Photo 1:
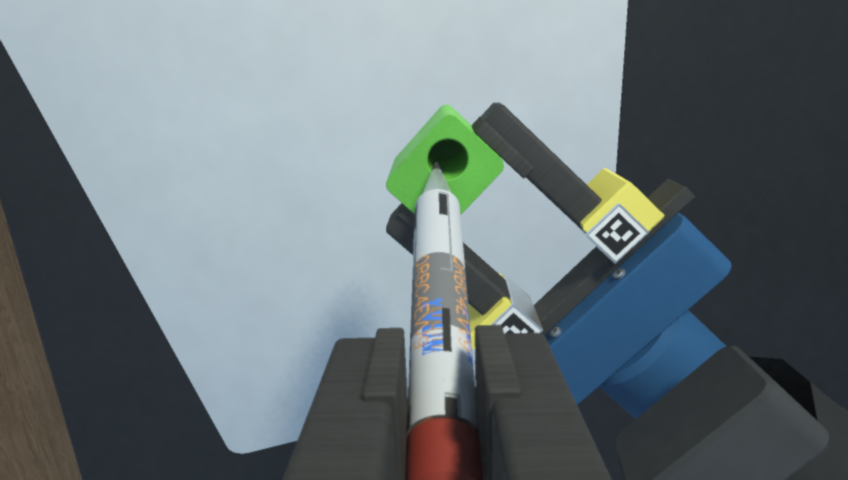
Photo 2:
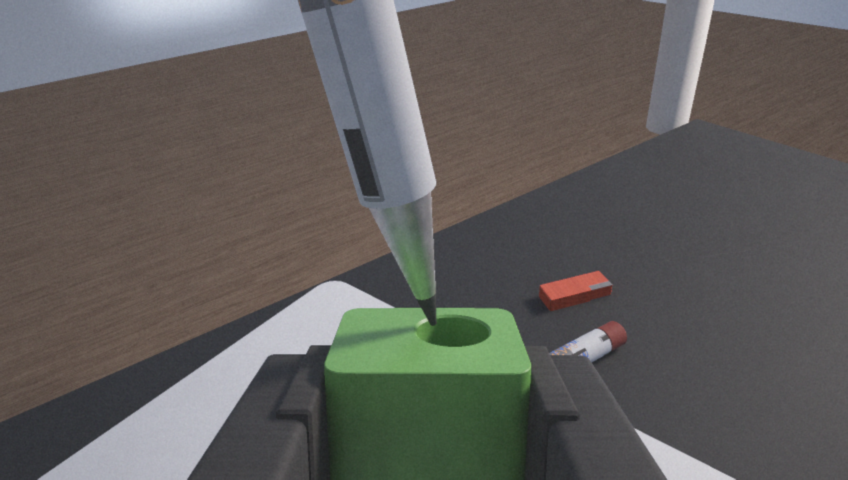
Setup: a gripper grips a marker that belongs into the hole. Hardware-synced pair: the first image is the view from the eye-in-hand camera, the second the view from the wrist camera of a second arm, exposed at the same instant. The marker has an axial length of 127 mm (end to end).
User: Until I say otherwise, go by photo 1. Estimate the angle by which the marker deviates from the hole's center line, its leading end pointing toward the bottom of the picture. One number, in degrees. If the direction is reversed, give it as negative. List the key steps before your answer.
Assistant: Leading end at (436, 163)
50 mm back along its center line: (438, 244)
If it were straight, that would be at (438, 196)
The difference has a component of 51.1 px toward the bottom of the picture
At about 3.37 px/mm, that's 51.1 / 3.37 = 15.2 mm
Its rear end leans asin(15.2 / 50) = 18° that way, so its leading end points toward the top of the picture
Answer: -18
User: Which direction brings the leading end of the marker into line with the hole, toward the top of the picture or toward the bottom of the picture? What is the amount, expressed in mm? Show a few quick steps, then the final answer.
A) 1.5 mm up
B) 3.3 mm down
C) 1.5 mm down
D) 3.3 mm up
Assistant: Leading end at (436, 163), hole at (447, 159)
Gap along the axis ≈ 0.4 mm
Pushed straight in, it lands at (436, 163)
Its miss has a component of 4.0 px toward the bottom of the picture
Scale that way ≈ 2.72 px/mm
Offset = 4.0 / 2.72 = 1.5 mm
Answer: A
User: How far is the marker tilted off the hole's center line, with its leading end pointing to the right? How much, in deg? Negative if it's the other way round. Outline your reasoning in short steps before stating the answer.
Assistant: Leading end at (436, 163)
50 mm back along its center line: (438, 244)
If it were straight, that would be at (438, 196)
The difference has a component of 0.7 px to the right
At about 3.51 px/mm, that's 0.7 / 3.51 = 0.2 mm
Its rear end leans asin(0.2 / 50) = 0° that way
Answer: 0
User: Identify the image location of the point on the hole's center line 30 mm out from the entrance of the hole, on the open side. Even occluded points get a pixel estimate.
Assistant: (450, 176)
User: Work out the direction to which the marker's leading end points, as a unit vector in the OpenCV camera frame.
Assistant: [0.01, -0.58, 0.81]
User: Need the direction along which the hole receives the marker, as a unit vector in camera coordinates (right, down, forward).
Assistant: [0.01, -0.31, 0.95]
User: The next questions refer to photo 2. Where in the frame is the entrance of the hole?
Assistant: (452, 329)
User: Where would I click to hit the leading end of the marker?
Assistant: (433, 323)
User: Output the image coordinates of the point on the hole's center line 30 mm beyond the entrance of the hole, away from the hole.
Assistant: (454, 183)
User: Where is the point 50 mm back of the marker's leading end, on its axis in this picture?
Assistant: (368, 83)
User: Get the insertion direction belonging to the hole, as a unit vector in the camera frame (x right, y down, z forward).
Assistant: [0.00, 0.97, 0.26]
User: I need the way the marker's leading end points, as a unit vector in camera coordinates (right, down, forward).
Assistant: [0.22, 0.87, 0.45]
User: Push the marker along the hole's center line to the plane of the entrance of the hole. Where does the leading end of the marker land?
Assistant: (433, 325)
